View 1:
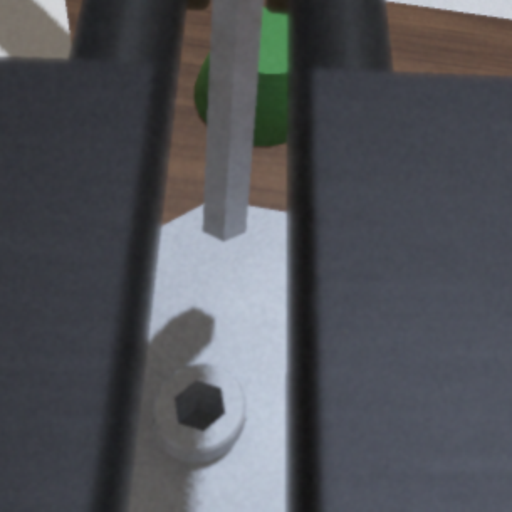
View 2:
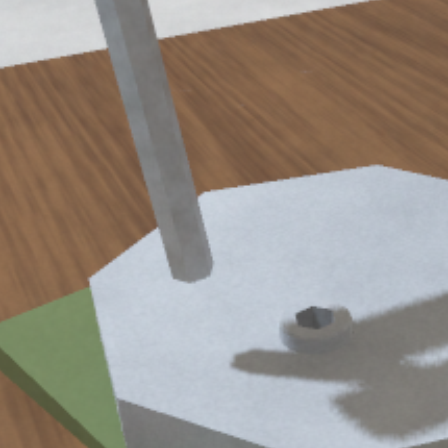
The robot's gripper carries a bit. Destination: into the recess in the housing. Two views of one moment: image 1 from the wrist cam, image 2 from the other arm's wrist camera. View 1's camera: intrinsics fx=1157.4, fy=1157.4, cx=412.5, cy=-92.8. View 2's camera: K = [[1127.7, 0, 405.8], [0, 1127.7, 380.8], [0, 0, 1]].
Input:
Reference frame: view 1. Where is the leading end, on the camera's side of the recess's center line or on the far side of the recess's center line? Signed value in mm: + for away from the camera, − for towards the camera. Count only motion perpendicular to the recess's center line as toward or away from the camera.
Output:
+18.9
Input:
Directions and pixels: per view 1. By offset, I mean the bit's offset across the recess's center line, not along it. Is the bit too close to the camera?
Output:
No.
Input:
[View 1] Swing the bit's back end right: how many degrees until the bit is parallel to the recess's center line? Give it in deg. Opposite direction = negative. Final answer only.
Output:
-1.1
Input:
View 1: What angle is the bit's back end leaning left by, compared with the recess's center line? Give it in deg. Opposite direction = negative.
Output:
-1.1
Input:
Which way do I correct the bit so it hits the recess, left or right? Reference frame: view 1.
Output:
left
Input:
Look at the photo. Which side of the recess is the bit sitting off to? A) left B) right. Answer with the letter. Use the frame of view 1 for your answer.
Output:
B
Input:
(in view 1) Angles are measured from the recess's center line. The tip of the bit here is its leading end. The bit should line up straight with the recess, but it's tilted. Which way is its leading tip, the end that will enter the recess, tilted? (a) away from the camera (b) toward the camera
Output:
b
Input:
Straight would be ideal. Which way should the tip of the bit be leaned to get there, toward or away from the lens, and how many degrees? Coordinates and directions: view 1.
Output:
Away from the lens, 6.1°
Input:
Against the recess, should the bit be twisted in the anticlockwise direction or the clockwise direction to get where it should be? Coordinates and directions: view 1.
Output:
anticlockwise
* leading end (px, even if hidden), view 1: (224, 224)
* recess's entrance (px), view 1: (199, 405)
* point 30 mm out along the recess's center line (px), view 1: (201, 281)
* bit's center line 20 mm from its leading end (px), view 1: (230, 120)
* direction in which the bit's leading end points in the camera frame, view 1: [-0.13, 0.82, 0.55]
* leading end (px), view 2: (193, 272)
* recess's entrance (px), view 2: (315, 317)
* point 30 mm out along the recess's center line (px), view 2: (304, 152)
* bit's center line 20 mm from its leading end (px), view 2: (162, 156)
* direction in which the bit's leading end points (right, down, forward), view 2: [0.10, 0.77, 0.63]
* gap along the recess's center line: 13.6 mm
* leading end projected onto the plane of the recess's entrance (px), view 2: (203, 344)
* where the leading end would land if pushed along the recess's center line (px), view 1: (223, 278)
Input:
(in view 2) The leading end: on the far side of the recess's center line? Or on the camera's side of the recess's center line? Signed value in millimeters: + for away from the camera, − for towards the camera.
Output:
-4.9
